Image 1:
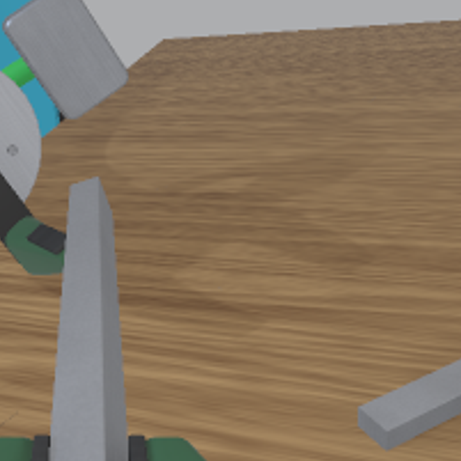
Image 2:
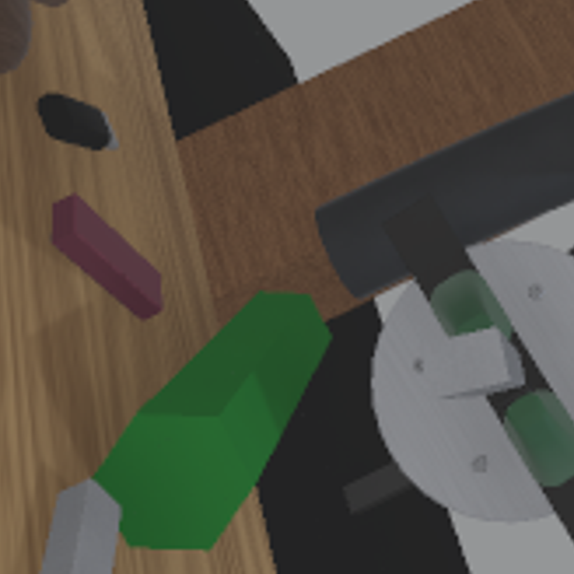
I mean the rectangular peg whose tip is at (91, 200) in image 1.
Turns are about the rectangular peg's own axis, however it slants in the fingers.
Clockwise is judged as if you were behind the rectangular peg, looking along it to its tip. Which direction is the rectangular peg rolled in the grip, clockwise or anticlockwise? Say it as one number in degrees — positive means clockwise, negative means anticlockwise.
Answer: -19.4
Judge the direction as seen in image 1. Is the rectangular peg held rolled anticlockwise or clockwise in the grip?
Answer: Anticlockwise
